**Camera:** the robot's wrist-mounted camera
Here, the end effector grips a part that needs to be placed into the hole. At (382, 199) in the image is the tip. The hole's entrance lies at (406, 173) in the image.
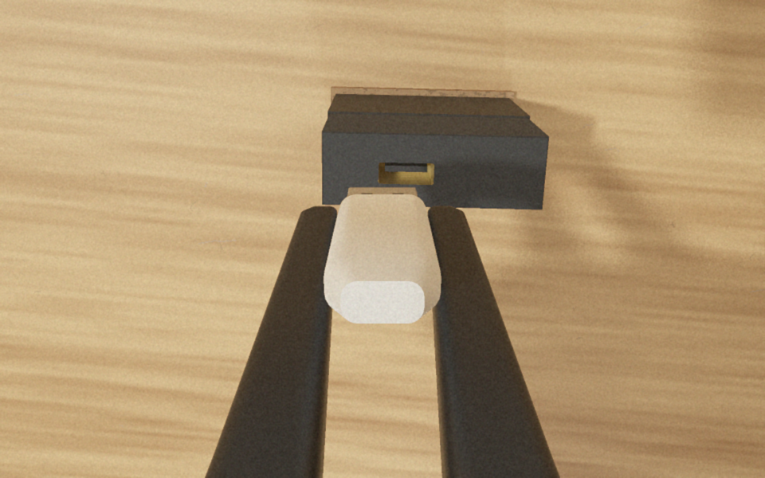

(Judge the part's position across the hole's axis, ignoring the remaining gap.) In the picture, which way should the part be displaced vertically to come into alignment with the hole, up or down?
Down

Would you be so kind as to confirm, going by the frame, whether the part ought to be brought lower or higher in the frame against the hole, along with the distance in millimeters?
Lower, 4 mm

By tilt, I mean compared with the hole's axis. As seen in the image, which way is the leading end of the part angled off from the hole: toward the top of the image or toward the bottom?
bottom

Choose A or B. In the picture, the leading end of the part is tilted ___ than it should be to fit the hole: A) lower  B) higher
A

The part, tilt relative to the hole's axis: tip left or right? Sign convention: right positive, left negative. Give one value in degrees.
-0.1

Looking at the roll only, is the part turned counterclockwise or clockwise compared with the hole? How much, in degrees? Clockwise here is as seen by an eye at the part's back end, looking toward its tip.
counterclockwise, 1.4 degrees

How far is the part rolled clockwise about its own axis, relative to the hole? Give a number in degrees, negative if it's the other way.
-1.4
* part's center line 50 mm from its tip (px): (382, 300)
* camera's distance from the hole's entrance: 16.9 cm
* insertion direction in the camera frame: [0.00, -0.31, 0.95]
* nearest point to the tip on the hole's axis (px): (411, 219)
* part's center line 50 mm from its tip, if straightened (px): (381, 314)
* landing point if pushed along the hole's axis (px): (382, 157)
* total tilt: 2.1 degrees
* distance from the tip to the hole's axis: 6 mm
